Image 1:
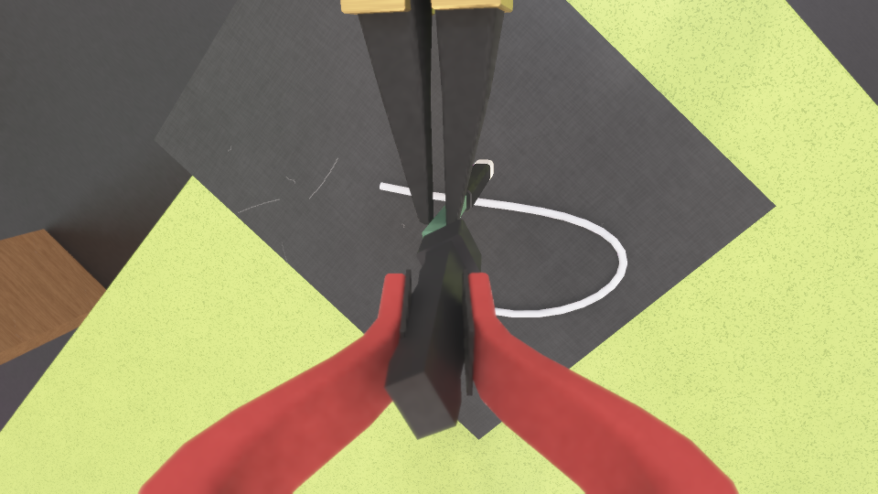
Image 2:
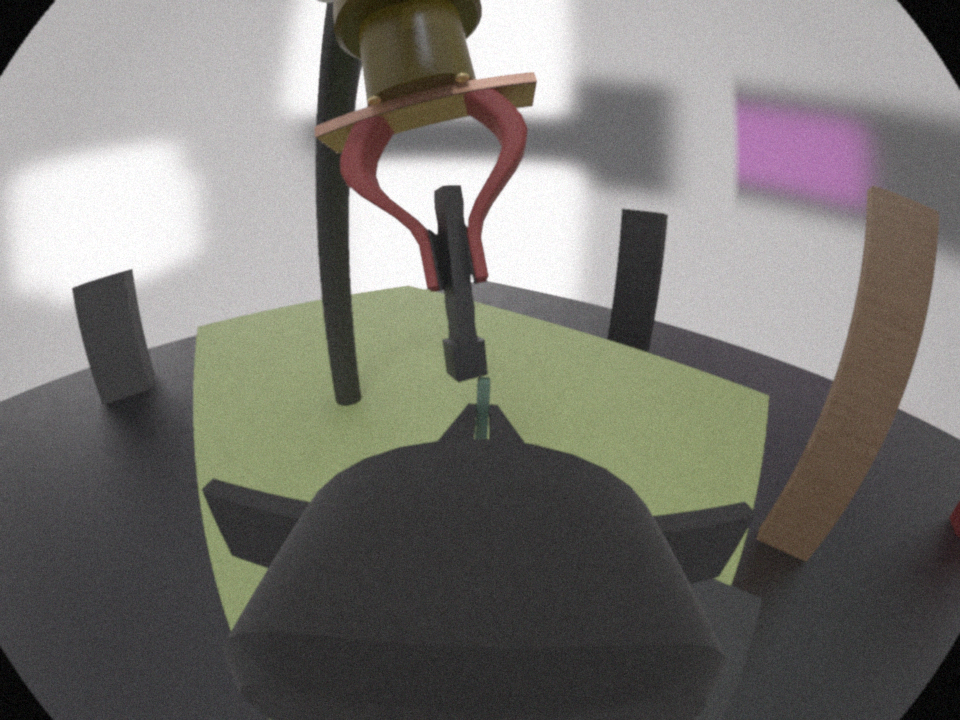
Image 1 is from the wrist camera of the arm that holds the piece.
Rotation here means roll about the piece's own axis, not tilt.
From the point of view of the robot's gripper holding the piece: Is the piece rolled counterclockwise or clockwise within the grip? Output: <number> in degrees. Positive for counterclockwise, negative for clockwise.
27

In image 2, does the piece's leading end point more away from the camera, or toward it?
Away

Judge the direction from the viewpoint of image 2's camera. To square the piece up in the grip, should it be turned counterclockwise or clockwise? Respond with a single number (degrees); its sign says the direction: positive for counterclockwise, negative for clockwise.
-27
